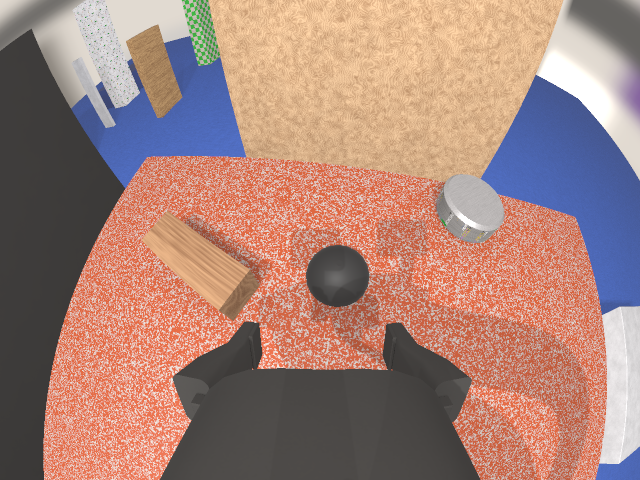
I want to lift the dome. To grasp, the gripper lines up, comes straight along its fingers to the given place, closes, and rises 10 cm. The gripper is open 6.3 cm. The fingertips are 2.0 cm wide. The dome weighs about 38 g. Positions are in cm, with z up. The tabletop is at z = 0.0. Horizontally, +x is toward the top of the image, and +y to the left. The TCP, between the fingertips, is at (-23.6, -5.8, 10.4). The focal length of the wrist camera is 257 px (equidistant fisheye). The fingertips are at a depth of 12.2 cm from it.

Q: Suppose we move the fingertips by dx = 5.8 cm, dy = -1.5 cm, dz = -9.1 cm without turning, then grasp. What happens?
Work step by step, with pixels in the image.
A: Open fingertips: (304, 290) and (373, 290)
Their height above the table: 1.3 cm
Way in: clear.
The fingers overlap it by 0.8 cm from their tips.
They meet a corner or a slope.
That's too steep for friction to hold.
Answer: It slips out of the fingers as they lift.

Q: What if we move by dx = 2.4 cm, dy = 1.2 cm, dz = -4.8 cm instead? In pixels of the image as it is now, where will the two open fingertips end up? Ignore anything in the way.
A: (261, 314) and (350, 316)

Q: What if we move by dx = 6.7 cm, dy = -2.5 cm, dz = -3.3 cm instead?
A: (313, 253) and (398, 253)

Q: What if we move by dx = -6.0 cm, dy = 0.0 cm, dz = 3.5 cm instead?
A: (235, 474) and (410, 475)

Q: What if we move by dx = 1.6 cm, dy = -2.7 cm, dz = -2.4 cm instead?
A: (315, 319) and (415, 316)

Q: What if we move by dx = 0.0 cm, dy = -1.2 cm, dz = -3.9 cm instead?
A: (292, 348) and (388, 347)

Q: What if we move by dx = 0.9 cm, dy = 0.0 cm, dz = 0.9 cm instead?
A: (258, 318) and (387, 319)

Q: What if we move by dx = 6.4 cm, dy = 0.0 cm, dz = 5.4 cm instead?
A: (250, 168) and (393, 168)
